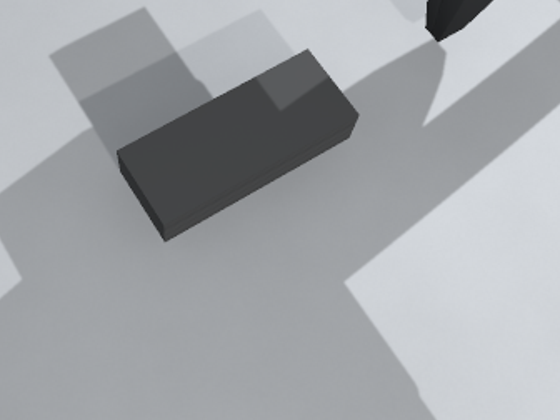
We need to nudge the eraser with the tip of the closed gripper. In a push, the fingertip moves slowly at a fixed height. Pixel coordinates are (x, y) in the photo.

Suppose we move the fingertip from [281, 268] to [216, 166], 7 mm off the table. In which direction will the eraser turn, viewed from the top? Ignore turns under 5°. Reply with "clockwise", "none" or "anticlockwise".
clockwise
